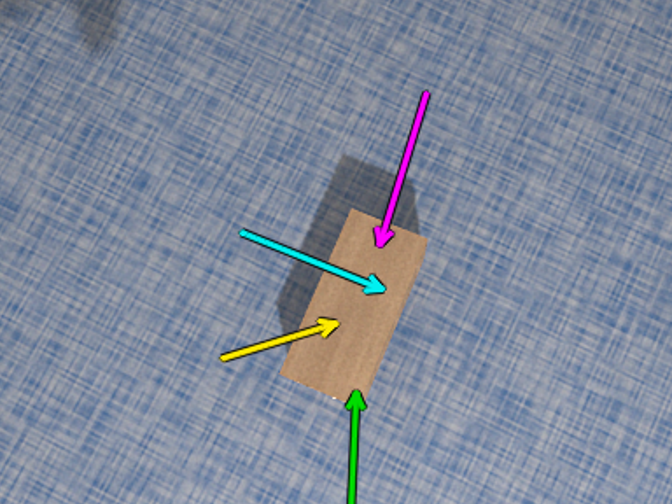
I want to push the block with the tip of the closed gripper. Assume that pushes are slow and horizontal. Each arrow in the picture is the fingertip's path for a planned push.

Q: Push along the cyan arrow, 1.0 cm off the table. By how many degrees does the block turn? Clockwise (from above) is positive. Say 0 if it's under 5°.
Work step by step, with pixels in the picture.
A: The push goes from (242, 232) to (381, 289).
In the picture, it goes mostly right.
The center of mass is at (356, 312).
The push's line passes above the center of mass.
Pushing right, above the center of mass, turns it clockwise.
Answer: 45
